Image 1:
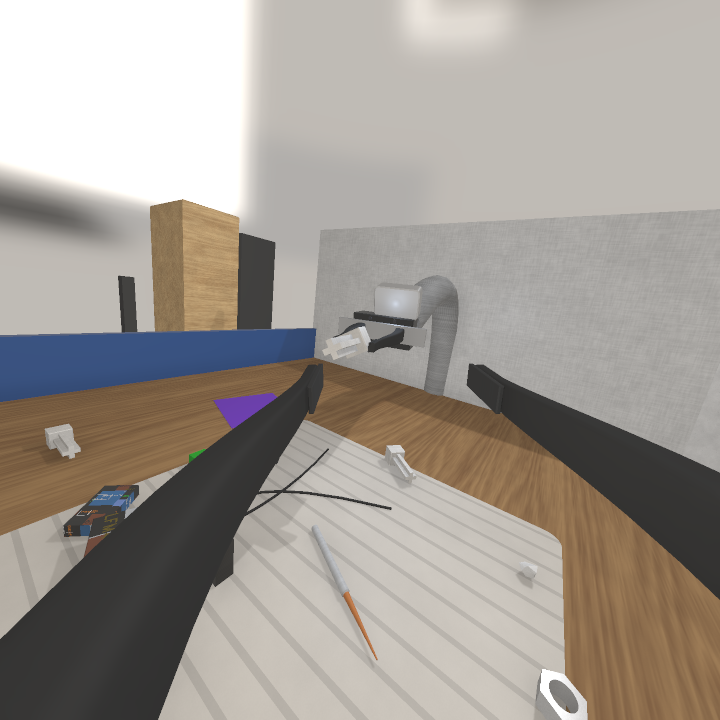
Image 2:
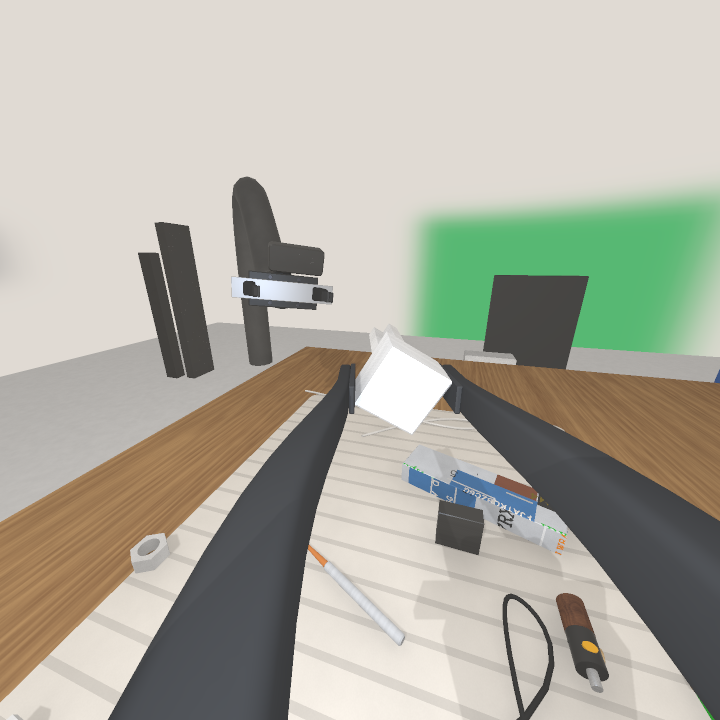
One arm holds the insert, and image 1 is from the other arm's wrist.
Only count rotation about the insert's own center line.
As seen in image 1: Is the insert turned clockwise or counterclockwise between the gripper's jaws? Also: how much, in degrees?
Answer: counterclockwise, 31°
